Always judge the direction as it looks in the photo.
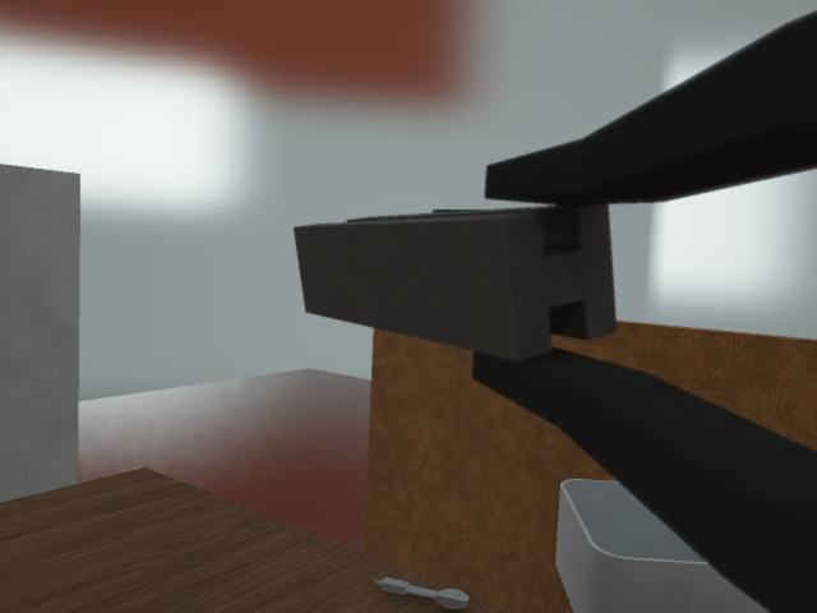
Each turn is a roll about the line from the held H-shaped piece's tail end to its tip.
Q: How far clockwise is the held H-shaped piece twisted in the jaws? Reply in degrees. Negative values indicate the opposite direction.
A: -11
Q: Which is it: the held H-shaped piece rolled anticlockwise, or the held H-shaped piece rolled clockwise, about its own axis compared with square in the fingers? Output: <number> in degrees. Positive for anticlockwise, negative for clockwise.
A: 11
